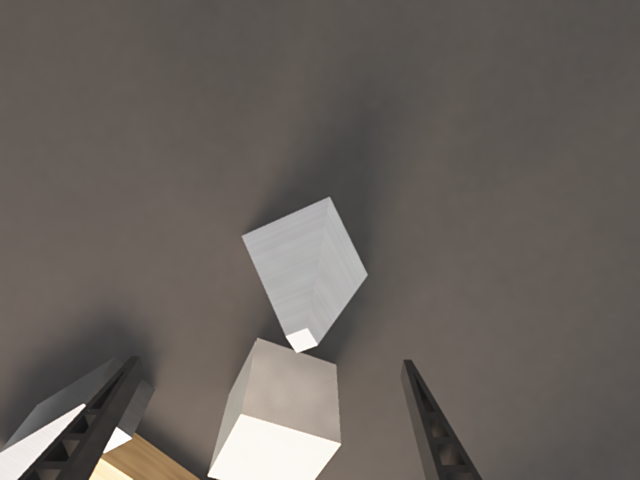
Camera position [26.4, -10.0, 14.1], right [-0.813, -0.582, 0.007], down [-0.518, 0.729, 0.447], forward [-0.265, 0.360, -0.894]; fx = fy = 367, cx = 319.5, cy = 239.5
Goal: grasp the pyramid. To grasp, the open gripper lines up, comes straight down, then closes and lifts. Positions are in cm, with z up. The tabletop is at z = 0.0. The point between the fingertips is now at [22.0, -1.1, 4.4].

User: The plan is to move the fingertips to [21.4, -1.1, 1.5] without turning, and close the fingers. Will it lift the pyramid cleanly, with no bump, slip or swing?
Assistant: No

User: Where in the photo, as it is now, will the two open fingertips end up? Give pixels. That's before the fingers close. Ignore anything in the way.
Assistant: [183, 318] and [396, 322]

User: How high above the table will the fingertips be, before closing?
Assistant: 1.5 cm

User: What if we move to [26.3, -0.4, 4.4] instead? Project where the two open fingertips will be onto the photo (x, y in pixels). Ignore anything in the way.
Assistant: [9, 320] and [290, 324]

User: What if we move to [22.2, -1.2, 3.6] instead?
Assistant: [146, 343] and [395, 347]

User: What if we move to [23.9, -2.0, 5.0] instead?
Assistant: [87, 337] and [378, 341]

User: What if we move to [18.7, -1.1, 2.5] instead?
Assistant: [233, 363] and [449, 366]

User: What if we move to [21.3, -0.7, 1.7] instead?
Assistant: [180, 328] and [394, 332]

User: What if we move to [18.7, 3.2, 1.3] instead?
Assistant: [195, 399] and [381, 401]
